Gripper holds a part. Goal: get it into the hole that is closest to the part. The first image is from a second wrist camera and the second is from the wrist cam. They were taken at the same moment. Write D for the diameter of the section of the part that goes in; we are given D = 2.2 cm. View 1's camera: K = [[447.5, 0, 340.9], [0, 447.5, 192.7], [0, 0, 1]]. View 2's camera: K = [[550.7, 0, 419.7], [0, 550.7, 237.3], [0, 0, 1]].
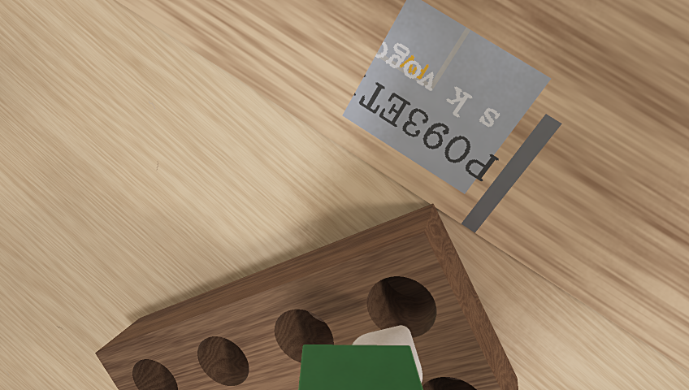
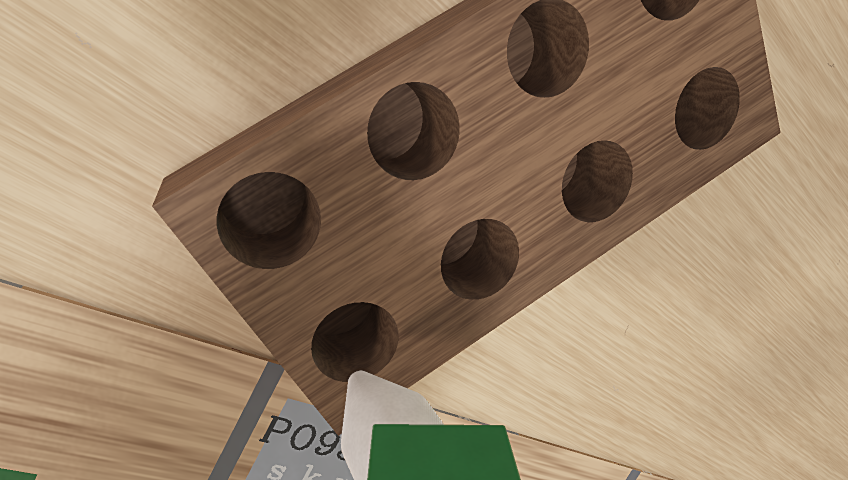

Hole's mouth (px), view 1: x=400, y=307
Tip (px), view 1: x=402, y=333
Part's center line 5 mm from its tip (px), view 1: x=398, y=341
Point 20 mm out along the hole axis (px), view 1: x=390, y=341
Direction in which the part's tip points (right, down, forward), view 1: [0.39, -0.21, 0.90]
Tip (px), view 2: x=358, y=379
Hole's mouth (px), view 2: x=356, y=343
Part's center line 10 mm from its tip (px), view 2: x=372, y=403
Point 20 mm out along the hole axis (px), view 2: x=374, y=381
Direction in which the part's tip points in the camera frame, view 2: [-0.43, -0.36, 0.83]
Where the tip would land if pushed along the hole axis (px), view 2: x=345, y=348
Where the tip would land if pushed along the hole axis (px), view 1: x=410, y=306

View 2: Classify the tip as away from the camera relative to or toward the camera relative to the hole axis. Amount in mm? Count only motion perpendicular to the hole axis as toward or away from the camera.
0 mm

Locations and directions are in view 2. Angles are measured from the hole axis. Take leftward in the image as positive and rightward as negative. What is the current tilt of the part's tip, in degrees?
4°

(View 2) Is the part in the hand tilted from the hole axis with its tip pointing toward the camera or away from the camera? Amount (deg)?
Toward, 6°

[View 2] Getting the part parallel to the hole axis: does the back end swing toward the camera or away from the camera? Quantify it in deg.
Toward, 6°

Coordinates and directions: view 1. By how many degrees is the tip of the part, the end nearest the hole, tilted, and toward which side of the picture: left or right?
7° to the right

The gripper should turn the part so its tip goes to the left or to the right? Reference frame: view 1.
So the tip goes to the left.
